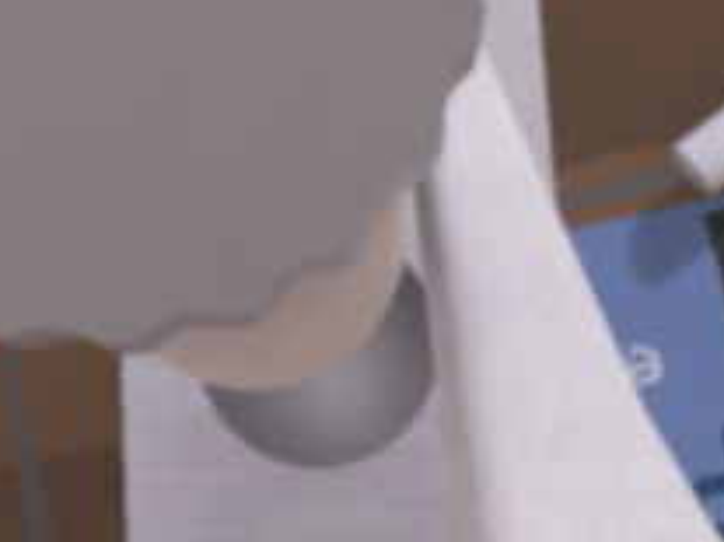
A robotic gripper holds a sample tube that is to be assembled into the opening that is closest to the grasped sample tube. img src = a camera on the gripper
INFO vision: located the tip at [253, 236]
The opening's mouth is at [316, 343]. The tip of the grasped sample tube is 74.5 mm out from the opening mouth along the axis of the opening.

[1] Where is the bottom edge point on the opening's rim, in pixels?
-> [318, 468]

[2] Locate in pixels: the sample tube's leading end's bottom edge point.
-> [254, 374]

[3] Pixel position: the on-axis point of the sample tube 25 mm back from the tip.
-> [232, 198]

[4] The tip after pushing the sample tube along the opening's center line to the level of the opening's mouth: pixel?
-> [293, 309]

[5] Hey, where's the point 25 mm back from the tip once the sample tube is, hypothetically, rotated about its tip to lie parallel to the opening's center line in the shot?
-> [232, 198]

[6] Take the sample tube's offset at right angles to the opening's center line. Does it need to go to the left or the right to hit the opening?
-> right

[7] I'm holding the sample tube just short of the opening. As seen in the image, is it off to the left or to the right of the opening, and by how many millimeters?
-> To the left, 2.8 mm

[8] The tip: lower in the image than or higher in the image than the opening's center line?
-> higher
